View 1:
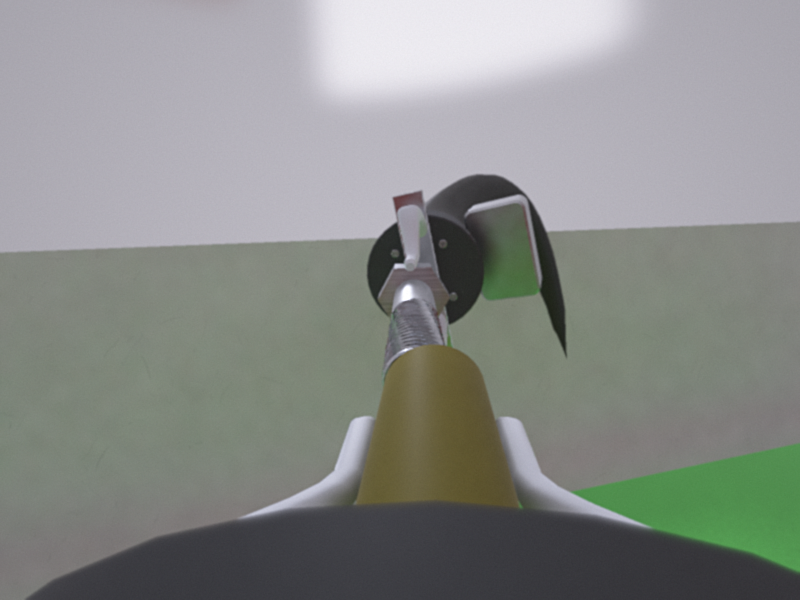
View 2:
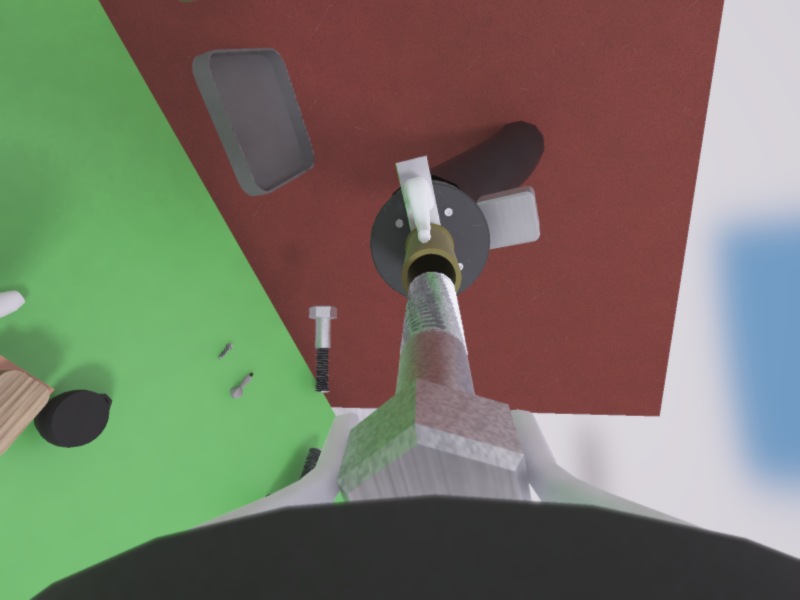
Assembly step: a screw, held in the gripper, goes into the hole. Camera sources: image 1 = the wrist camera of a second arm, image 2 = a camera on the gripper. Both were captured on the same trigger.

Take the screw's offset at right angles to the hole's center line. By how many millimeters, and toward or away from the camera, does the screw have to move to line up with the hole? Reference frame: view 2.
4.7 mm toward the camera.
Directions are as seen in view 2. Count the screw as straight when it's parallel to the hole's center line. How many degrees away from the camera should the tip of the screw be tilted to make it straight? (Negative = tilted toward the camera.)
3°
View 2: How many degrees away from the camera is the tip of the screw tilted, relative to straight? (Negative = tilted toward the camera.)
-3°
